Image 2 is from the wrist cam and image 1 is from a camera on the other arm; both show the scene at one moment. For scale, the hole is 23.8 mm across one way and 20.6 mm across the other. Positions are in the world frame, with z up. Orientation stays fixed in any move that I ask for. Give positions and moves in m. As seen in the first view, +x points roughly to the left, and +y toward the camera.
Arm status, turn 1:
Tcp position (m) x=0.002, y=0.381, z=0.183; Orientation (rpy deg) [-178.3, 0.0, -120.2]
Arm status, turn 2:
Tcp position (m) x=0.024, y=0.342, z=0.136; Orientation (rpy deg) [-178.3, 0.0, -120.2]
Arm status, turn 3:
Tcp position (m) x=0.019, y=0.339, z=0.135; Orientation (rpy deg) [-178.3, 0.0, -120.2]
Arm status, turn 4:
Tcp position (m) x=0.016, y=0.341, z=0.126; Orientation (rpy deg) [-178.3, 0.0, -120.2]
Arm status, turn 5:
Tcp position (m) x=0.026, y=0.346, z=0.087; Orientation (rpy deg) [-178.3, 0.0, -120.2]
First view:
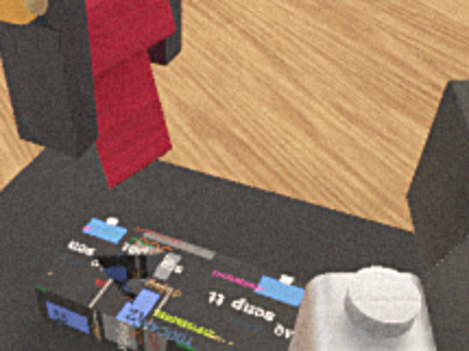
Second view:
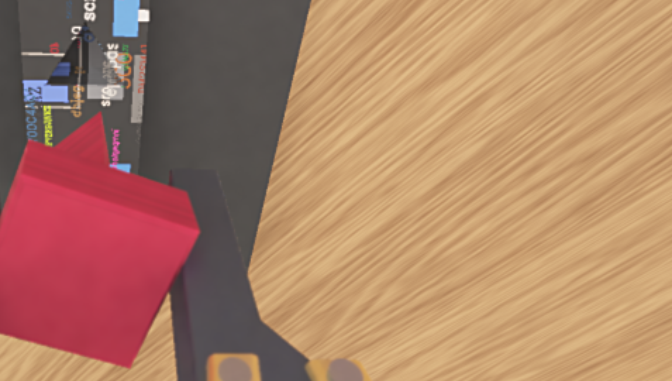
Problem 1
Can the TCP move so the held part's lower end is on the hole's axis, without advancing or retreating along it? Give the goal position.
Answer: x=0.028, y=0.346, z=0.087

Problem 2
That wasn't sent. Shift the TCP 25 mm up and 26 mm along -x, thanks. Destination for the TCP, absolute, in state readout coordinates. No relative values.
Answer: x=0.000, y=0.346, z=0.112

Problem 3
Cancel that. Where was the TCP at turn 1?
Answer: x=0.002, y=0.381, z=0.183
